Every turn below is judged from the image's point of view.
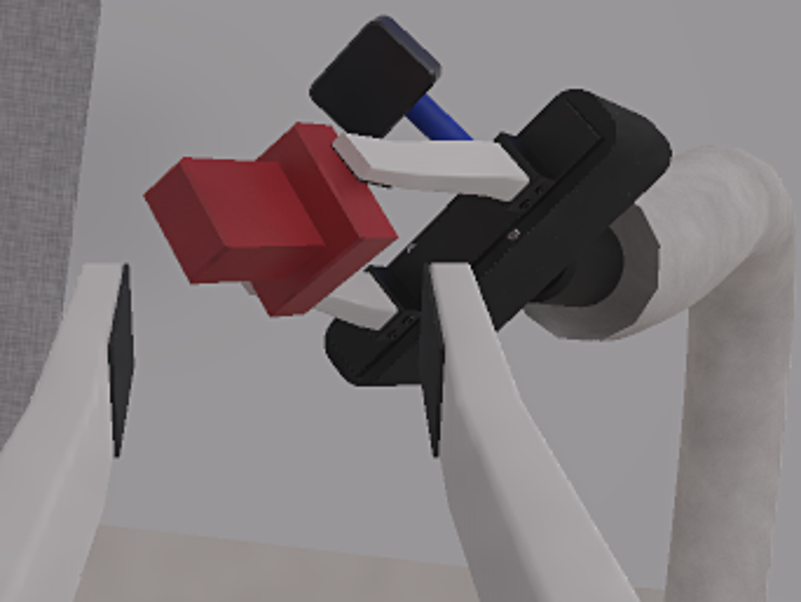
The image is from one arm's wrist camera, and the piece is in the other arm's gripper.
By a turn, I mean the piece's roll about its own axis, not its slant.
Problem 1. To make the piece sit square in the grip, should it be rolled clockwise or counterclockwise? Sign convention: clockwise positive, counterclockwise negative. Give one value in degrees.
-8
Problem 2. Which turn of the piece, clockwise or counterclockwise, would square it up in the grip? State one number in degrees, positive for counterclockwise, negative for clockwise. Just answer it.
+8
